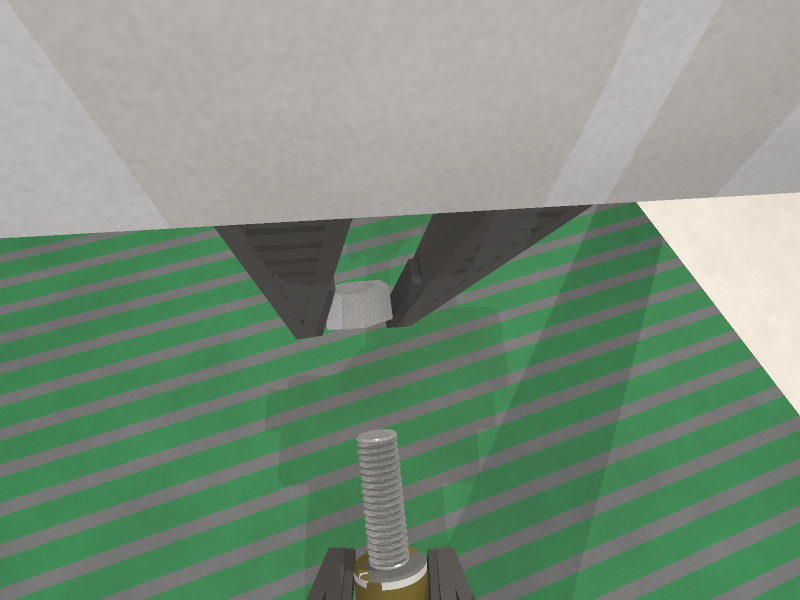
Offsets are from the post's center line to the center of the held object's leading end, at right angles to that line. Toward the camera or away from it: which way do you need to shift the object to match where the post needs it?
Toward
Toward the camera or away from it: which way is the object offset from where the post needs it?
Away
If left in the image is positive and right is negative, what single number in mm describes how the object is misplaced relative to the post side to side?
+1.9 mm
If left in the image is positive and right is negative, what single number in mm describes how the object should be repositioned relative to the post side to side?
-1.9 mm
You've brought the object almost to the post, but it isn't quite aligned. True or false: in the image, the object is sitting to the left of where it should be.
True
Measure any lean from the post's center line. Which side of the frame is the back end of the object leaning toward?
Left
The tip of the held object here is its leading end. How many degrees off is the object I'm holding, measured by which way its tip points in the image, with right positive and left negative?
2°
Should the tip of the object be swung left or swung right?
It should be swung left.
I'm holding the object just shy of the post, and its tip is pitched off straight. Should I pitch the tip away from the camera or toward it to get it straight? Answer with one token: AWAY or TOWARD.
TOWARD
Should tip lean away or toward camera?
toward
